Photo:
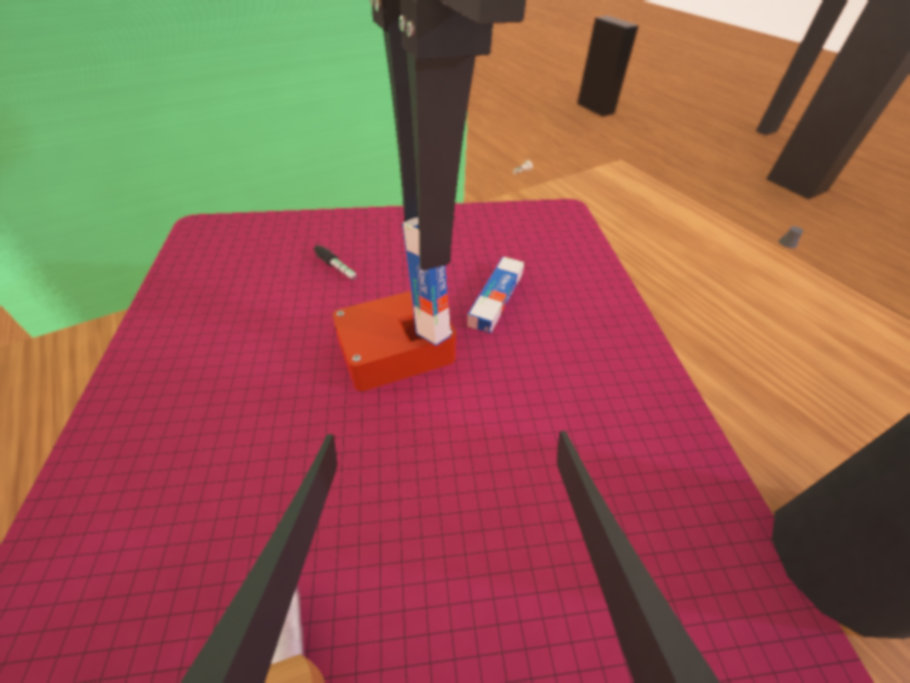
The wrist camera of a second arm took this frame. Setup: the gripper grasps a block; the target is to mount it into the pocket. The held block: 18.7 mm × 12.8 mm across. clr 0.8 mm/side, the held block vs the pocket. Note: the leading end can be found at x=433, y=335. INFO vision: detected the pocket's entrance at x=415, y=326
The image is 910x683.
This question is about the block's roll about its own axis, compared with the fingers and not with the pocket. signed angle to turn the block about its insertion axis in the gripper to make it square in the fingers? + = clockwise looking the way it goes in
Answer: +22°
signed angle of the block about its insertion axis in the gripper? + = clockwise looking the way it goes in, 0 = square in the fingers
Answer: -22°
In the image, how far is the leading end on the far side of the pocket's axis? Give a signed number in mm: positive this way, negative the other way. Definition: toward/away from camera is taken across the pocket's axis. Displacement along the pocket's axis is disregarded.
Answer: -9.9
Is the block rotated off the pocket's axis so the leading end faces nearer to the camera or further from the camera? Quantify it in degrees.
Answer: Nearer, 9°
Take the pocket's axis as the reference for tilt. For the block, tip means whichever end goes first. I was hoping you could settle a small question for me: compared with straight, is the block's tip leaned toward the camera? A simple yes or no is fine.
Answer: Yes
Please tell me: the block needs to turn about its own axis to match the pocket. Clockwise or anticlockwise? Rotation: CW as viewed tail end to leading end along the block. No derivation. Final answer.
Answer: Clockwise
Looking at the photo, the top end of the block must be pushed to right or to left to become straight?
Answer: right
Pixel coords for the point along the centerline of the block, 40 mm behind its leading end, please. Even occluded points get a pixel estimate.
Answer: x=428, y=282
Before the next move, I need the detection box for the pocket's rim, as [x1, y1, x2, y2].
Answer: [400, 314, 431, 340]
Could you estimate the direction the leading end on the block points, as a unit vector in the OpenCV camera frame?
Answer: [0.05, 0.78, 0.63]
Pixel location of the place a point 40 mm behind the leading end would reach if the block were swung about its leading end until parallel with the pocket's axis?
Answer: x=432, y=288
